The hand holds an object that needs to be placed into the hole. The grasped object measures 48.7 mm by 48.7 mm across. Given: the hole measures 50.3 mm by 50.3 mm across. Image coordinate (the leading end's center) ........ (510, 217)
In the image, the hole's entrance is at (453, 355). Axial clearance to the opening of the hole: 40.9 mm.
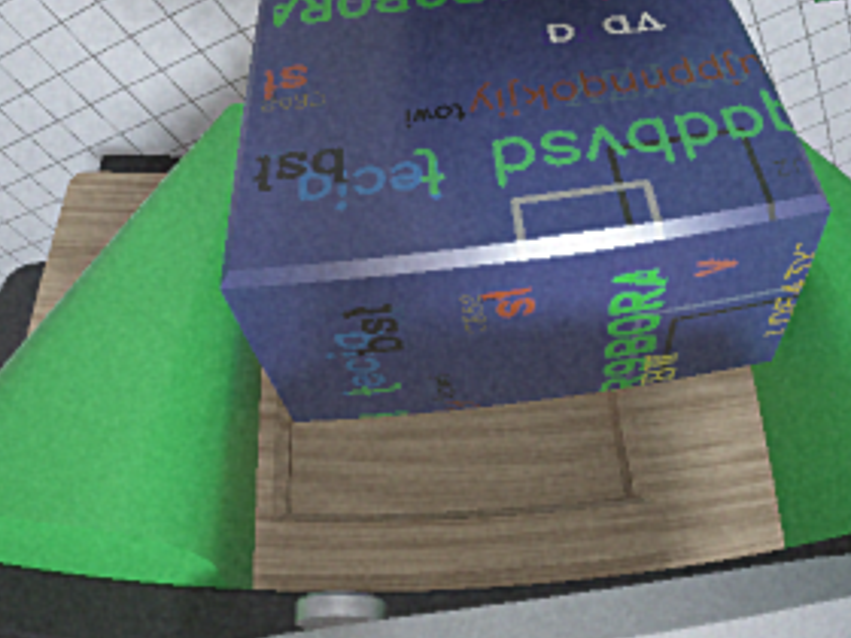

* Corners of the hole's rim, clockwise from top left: (297, 230), (583, 225), (638, 491), (285, 508)
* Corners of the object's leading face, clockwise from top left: (319, 102), (656, 59), (758, 359), (306, 417)
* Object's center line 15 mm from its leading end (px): (503, 129)
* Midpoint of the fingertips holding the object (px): (499, 133)
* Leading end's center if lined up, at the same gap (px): (479, 189)
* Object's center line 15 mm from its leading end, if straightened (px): (527, 128)
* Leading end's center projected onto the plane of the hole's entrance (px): (475, 379)
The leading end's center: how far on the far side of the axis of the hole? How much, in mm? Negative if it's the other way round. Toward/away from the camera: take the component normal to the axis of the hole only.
-3
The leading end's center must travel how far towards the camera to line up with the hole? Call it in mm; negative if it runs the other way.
-3
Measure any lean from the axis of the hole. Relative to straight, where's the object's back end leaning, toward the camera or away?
It's leaning toward the camera.
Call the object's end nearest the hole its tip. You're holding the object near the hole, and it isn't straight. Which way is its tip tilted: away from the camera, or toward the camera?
away
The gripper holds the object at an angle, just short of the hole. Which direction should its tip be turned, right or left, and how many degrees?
Left, 9 degrees
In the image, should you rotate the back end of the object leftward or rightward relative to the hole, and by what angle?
Rightward, 9°
